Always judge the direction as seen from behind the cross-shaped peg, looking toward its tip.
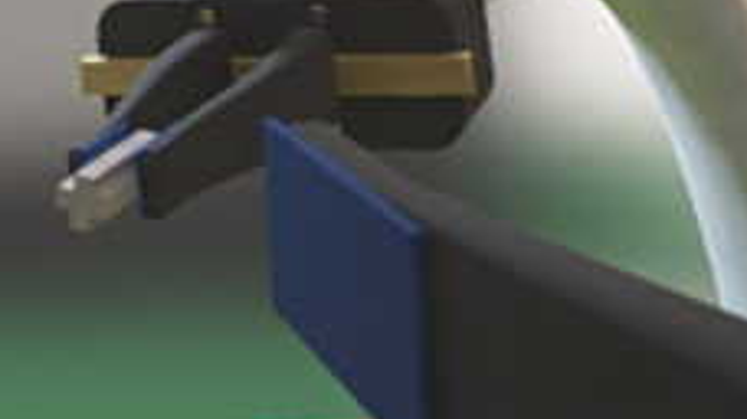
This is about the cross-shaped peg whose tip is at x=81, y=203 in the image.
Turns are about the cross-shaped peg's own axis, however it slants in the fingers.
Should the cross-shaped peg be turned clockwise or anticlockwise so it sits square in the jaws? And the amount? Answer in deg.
Clockwise, 12 degrees

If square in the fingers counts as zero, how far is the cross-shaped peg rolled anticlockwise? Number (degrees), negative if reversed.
12

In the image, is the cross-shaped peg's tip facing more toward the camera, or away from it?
Toward
